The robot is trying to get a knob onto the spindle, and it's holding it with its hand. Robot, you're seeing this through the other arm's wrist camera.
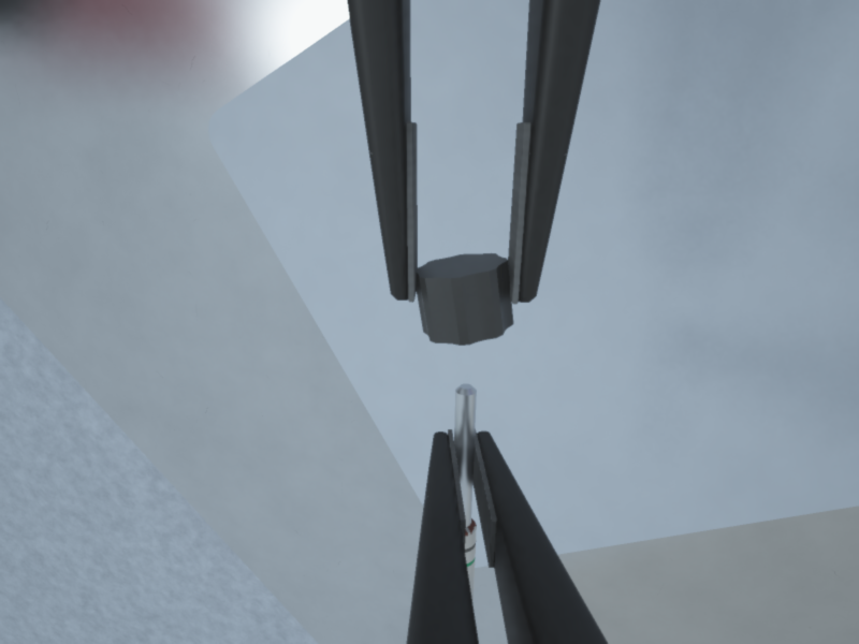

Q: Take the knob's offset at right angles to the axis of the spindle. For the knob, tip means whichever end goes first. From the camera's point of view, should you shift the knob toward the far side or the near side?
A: The far side
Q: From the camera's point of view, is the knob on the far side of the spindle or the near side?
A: The near side
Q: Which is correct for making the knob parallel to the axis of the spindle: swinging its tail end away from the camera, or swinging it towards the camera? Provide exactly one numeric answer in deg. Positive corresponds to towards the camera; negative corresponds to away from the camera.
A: -1
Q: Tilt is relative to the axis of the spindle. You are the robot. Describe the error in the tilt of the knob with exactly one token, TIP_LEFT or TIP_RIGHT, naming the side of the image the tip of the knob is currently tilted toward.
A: TIP_RIGHT
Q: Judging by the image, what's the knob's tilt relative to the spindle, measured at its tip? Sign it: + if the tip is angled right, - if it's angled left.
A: 9°
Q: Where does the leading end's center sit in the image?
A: [468, 327]
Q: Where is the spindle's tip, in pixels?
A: [466, 386]
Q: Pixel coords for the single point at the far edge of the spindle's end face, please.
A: [466, 383]
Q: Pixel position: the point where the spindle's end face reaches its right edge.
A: [472, 386]
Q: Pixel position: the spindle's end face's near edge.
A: [466, 389]
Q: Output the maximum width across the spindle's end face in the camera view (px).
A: 12
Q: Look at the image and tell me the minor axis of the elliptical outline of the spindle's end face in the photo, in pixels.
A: 5
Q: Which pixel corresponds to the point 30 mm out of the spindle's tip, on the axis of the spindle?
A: [469, 285]
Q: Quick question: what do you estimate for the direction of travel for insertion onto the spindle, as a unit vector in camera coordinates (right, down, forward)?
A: [0.00, 0.94, 0.34]
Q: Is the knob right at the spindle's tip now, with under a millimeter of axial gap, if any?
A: no
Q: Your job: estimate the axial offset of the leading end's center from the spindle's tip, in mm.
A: 19
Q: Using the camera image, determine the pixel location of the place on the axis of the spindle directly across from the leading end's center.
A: [468, 324]
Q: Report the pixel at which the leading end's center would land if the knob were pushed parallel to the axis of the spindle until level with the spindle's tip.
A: [466, 390]
